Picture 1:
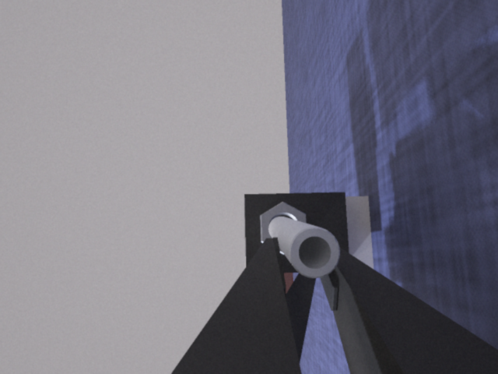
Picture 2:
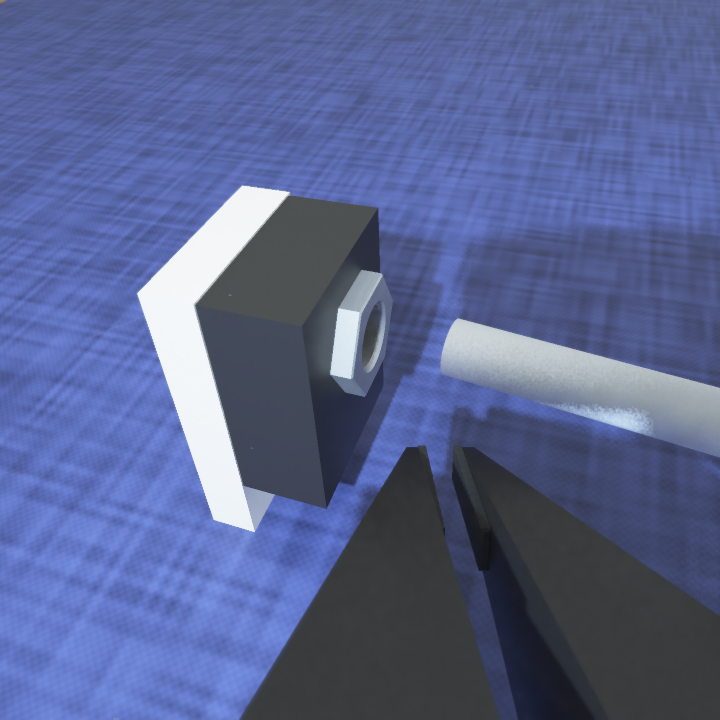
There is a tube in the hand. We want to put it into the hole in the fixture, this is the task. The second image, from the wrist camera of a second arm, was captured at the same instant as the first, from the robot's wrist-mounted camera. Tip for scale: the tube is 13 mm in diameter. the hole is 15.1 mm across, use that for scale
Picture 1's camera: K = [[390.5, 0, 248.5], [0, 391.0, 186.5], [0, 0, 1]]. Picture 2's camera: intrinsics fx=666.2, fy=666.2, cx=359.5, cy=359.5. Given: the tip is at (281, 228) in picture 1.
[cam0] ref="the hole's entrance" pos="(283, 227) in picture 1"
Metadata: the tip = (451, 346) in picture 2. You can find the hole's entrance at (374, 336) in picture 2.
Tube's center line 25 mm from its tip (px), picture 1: (285, 232)
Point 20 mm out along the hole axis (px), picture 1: (287, 225)
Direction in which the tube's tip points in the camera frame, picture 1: [0.00, 0.05, 1.00]
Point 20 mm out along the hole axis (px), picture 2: (456, 353)
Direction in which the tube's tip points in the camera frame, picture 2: [-0.89, -0.27, 0.36]
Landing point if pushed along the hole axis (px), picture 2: (371, 331)
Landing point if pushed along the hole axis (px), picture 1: (278, 231)
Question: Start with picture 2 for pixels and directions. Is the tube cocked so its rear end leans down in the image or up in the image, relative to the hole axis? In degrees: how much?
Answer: 5° down
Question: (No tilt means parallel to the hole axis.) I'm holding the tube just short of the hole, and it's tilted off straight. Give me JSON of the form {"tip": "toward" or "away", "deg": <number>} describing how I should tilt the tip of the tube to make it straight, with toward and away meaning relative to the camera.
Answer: {"tip": "toward", "deg": 5}
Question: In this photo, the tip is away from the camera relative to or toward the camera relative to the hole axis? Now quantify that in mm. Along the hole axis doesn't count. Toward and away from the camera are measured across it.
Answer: 3.5 mm toward
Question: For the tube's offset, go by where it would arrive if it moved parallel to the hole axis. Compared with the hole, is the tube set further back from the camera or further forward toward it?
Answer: Further forward
